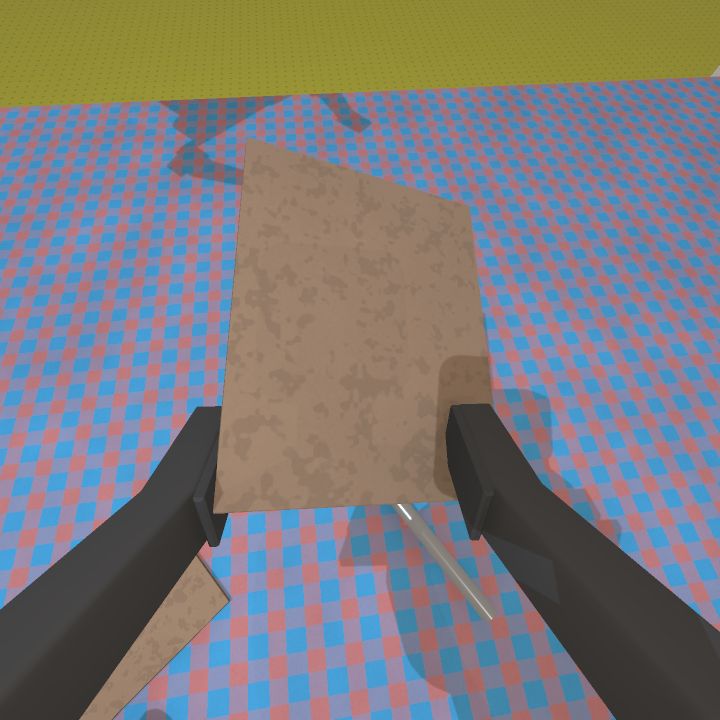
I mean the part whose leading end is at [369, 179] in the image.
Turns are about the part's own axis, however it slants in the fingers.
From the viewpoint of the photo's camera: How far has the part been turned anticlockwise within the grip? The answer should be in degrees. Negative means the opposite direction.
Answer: -20.8
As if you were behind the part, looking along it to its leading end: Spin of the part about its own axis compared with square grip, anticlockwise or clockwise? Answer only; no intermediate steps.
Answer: Clockwise
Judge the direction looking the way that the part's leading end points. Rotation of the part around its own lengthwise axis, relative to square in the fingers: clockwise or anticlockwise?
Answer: Clockwise
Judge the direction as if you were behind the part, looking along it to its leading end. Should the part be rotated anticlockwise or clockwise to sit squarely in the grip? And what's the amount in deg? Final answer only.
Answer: 20.8 degrees anticlockwise
